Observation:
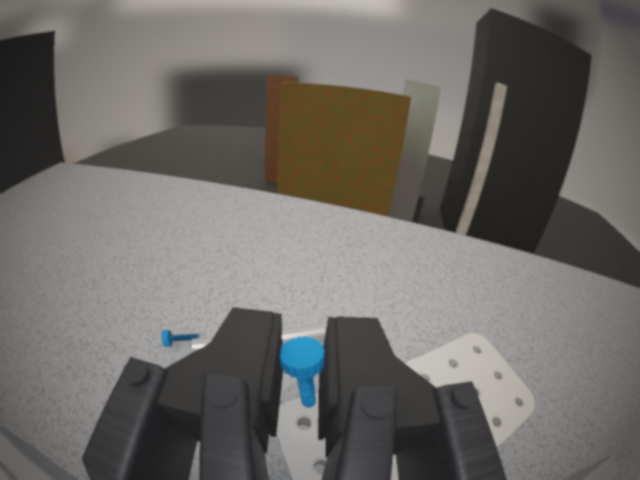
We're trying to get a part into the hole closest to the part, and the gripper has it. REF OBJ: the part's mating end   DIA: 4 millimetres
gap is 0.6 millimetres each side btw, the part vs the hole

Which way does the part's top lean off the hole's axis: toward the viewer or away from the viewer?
Away
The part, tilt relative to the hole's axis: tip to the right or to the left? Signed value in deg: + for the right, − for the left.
8
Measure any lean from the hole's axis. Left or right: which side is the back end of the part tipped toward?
Left
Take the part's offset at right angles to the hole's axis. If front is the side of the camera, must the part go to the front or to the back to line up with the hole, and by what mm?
To the back, 5.3 mm.
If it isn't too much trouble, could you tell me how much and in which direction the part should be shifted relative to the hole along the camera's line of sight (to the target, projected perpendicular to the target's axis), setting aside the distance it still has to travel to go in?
5.3 mm away from the camera
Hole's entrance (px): (304, 422)
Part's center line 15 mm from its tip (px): (303, 367)
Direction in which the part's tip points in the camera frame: [0.05, 0.92, 0.40]
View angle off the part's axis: 32 degrees
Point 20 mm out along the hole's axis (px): (306, 403)
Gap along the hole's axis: 33.8 mm
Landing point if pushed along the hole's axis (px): (304, 435)
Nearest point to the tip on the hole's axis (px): (308, 384)
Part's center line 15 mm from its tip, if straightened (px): (312, 376)
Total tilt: 12 degrees
